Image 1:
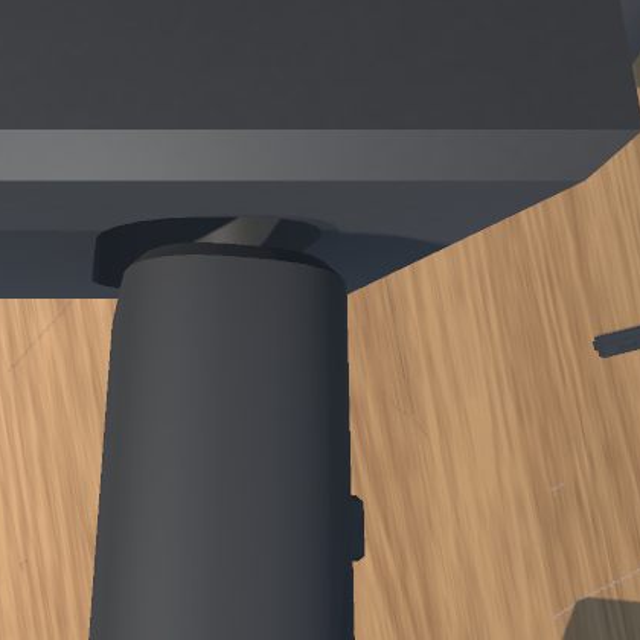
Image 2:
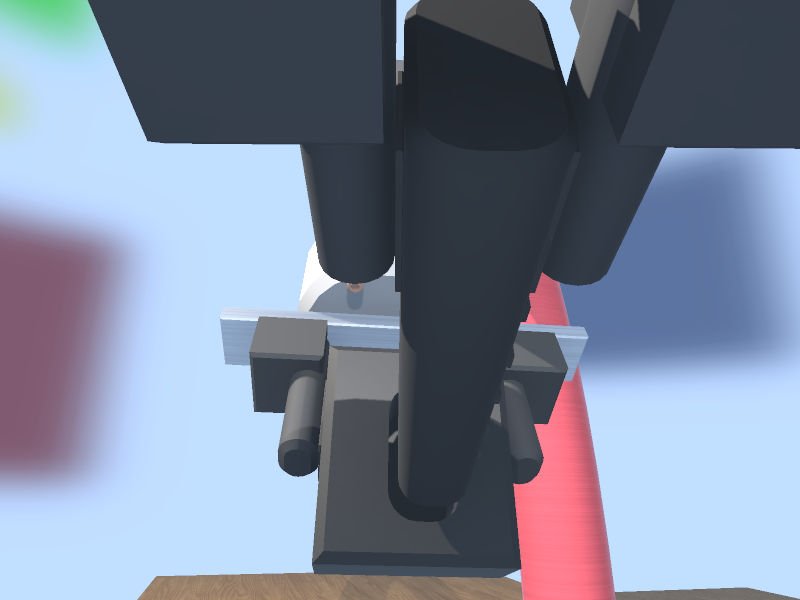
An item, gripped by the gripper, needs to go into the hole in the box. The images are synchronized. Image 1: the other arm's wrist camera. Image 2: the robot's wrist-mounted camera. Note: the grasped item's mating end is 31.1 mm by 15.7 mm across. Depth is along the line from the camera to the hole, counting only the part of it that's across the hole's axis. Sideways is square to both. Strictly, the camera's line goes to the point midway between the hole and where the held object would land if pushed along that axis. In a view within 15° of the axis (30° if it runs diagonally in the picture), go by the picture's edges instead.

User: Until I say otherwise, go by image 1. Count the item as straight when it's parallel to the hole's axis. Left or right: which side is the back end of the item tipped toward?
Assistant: Left

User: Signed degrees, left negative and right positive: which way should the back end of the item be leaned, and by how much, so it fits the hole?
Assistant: +4°

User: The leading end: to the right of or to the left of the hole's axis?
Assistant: Right

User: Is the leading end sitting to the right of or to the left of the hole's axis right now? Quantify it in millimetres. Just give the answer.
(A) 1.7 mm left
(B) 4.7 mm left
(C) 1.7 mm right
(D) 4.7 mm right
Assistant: C

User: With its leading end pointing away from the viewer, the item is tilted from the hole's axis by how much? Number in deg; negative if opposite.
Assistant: +6

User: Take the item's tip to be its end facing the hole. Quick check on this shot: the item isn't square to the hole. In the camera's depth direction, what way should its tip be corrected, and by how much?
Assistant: Toward the camera, 6°

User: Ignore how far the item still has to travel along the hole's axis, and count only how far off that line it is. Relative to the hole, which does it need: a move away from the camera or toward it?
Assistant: away
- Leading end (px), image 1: (213, 294)
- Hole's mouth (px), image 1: (191, 261)
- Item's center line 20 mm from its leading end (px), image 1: (204, 557)
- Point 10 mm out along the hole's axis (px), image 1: (196, 381)
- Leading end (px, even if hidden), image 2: (431, 439)
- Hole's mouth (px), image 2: (423, 449)
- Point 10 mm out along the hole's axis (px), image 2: (429, 436)
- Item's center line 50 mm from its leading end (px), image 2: (448, 315)
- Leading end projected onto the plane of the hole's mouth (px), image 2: (430, 443)
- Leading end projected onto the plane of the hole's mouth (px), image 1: (211, 257)

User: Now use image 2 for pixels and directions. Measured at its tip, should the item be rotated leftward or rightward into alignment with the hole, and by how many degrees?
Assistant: Leftward, 7°
